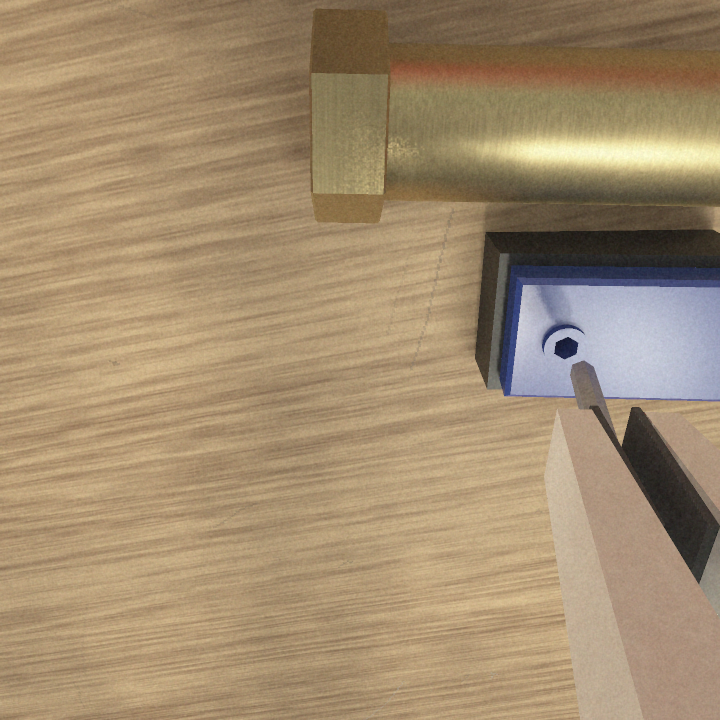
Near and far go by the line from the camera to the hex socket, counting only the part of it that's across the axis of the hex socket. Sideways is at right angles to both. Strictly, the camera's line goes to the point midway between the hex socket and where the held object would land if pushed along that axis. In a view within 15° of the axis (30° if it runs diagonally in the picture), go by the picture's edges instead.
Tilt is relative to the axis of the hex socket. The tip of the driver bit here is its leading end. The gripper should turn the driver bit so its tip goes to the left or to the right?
So the tip goes to the left.
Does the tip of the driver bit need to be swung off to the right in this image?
No.
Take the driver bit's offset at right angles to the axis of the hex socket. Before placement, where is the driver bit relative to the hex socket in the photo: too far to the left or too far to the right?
It's too far to the right.
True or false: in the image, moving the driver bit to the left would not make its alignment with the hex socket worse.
True
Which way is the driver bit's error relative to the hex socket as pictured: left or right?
Right
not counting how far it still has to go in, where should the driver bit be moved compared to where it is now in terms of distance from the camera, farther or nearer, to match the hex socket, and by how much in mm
farther, 0.9 mm
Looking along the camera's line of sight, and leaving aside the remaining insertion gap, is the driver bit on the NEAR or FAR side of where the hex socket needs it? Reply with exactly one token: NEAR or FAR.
NEAR
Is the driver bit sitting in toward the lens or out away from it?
in
